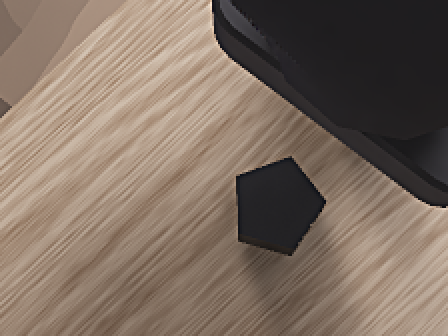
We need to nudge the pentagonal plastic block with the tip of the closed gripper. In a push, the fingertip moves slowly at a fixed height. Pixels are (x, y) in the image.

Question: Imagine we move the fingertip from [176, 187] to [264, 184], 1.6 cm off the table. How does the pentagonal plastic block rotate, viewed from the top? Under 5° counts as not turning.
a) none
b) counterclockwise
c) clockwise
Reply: c
